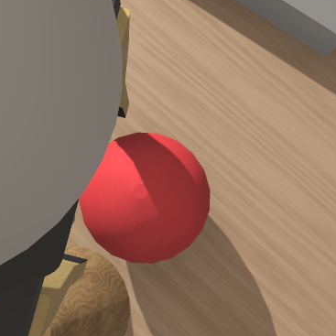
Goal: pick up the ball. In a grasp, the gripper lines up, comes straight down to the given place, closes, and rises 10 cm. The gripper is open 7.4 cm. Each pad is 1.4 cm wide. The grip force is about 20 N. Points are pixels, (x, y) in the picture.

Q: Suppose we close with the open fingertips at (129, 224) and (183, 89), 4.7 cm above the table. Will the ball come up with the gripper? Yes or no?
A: No
